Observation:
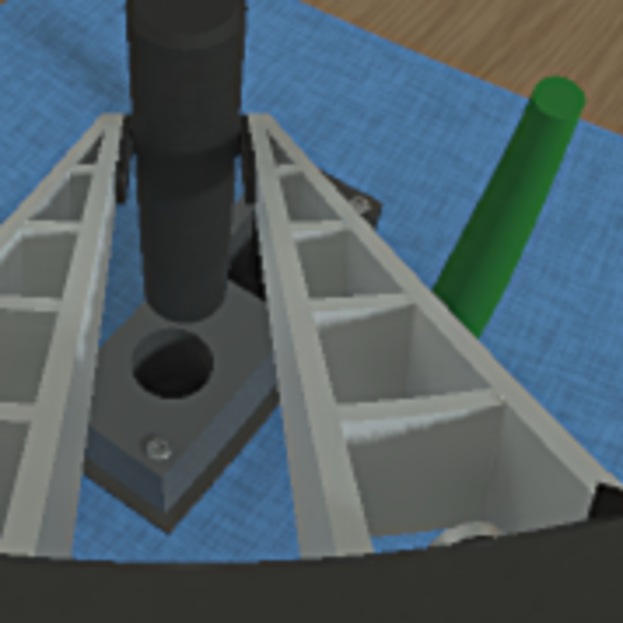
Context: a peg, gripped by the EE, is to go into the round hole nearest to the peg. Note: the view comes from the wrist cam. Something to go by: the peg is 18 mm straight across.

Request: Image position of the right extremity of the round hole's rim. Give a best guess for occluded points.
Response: (213, 362)
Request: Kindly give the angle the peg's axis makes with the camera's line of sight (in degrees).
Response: 26.3
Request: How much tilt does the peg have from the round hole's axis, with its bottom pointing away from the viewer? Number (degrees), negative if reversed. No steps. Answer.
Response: -0.1
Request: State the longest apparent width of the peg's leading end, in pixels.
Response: 69
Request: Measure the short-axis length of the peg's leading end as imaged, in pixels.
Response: 58
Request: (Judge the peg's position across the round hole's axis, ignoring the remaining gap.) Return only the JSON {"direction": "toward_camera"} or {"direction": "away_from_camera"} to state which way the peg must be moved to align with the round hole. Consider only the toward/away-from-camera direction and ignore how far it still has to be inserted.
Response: {"direction": "away_from_camera"}
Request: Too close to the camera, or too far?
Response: Too close.
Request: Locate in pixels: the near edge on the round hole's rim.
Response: (172, 399)
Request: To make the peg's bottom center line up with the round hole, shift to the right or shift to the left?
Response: left
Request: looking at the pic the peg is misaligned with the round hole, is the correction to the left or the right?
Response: to the left
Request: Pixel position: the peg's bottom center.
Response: (185, 290)
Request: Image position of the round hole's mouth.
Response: (172, 363)
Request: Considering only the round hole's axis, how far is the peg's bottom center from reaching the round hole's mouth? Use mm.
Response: Hard to tell from this far: probably 35 to 63 mm. A closer look would help.
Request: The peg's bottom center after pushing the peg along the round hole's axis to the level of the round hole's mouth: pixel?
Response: (185, 370)
